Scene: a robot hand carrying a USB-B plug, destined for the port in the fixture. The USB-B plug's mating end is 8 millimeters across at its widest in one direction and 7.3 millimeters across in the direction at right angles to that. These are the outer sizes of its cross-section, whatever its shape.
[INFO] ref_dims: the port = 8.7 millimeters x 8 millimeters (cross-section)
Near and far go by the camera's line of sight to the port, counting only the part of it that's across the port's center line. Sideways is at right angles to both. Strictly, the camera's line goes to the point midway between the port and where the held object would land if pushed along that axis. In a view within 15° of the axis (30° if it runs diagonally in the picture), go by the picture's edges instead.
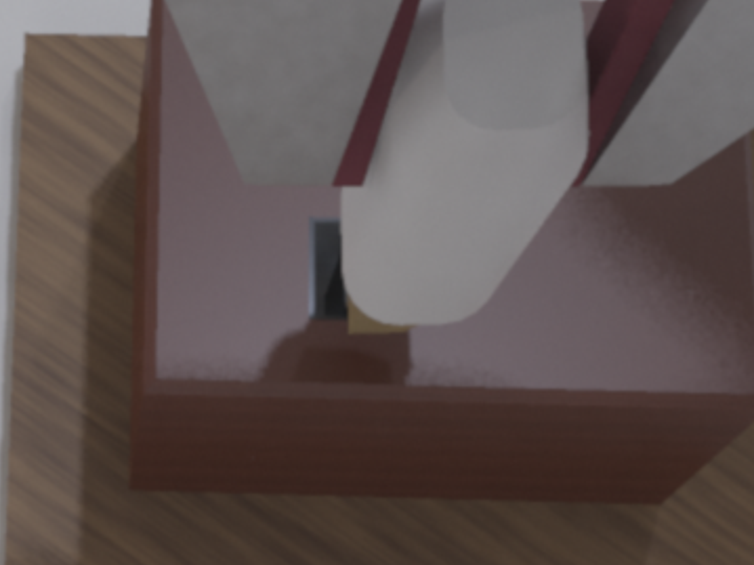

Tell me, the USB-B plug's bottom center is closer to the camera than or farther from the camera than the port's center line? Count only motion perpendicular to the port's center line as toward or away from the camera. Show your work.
Bottom at (392, 284), port at (360, 269)
Gap along the axis ≈ 5.7 mm
Pushed straight in, it lands at (378, 315)
Its miss has a component of 36.4 px closer to the camera
Scale that way ≈ 10.83 px/mm
Offset = 36.4 / 10.83 = 3.4 mm
Answer: closer
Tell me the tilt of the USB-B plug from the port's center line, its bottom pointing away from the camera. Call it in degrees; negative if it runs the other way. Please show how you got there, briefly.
Bottom at (392, 284)
30 mm back along its center line: (467, 138)
If it were straight, that would be at (489, 71)
The difference has a component of 66.7 px closer to the camera
At about 14.13 px/mm, that's 66.7 / 14.13 = 4.7 mm
Its upper end leans asin(4.7 / 30) = 9° that way, so its bottom points farther from the camera
Answer: +9
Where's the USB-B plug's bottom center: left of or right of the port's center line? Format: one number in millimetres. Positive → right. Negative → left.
+3.0
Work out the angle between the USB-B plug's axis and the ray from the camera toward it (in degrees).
19
